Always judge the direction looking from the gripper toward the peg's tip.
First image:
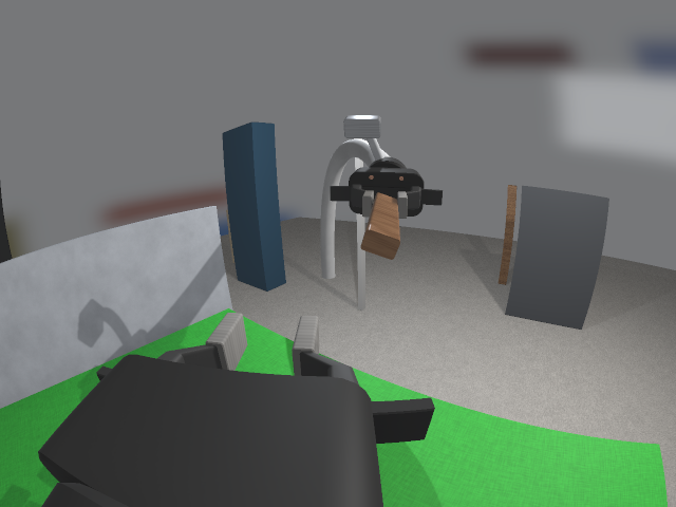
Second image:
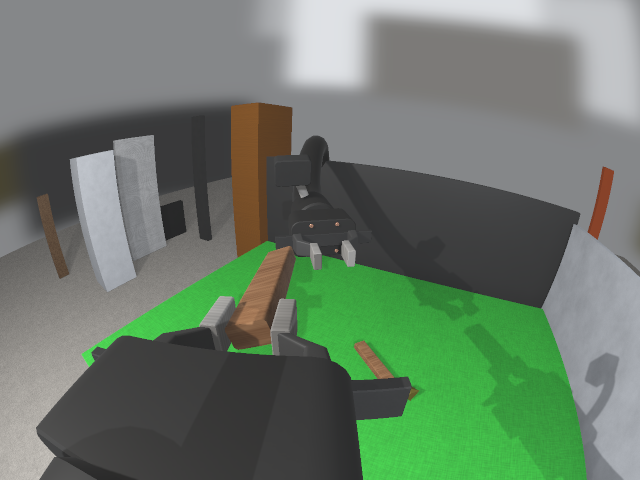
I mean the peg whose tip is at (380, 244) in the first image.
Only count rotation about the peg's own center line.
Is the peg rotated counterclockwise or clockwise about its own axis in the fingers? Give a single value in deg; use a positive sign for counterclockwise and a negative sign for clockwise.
+17.4

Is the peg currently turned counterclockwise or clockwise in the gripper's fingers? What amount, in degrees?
Counterclockwise, 17.4°
